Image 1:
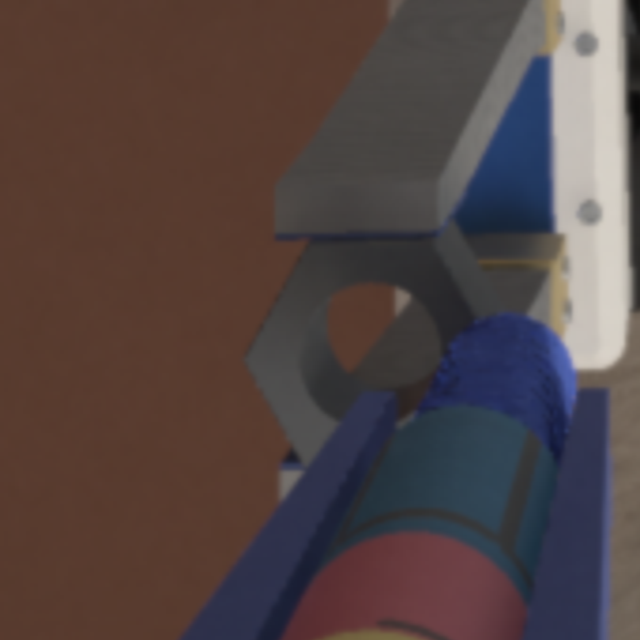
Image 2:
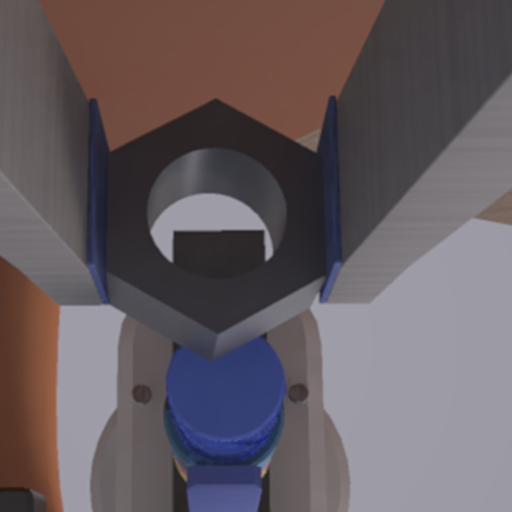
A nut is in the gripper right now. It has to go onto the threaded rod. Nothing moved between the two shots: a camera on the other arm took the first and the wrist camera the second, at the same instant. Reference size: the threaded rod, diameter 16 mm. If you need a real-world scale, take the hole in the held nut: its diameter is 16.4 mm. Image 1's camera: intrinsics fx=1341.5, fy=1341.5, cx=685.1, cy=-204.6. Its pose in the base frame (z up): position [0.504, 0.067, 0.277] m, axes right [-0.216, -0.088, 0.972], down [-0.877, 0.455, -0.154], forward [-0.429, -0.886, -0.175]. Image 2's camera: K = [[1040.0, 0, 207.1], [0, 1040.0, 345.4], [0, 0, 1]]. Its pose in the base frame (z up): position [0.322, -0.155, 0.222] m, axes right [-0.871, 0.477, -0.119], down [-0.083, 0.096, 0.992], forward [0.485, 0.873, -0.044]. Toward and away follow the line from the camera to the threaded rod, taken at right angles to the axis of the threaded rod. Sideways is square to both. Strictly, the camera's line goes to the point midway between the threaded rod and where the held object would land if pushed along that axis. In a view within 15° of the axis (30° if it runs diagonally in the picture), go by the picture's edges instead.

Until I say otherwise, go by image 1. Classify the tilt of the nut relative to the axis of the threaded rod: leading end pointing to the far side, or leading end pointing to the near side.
near side
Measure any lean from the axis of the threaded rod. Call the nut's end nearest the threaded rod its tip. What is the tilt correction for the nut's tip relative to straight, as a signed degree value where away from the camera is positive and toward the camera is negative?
+5°
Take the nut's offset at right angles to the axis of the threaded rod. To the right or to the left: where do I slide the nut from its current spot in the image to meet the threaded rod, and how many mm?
To the right, 15.5 mm
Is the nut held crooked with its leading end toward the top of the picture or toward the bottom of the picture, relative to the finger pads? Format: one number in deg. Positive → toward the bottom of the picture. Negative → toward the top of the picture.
-4
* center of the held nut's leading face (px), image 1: (370, 355)
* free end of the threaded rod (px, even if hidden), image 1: (508, 379)
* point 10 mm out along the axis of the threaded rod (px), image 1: (520, 345)
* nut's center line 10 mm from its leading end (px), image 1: (386, 329)
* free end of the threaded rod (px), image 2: (225, 381)
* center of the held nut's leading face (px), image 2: (210, 252)
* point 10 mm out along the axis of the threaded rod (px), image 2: (226, 366)
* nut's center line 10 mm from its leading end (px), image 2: (215, 223)
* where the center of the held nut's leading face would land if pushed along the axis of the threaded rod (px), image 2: (210, 258)
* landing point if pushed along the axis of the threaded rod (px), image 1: (363, 365)
